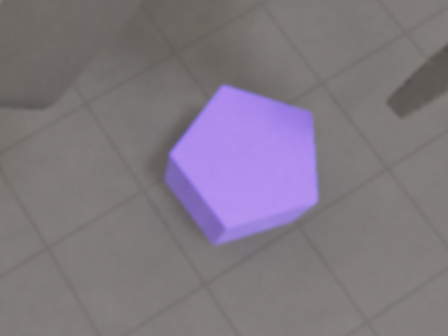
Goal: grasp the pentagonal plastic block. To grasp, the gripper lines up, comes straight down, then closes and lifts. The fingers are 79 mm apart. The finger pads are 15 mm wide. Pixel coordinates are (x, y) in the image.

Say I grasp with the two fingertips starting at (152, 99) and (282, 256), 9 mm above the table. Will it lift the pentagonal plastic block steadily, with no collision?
Yes.
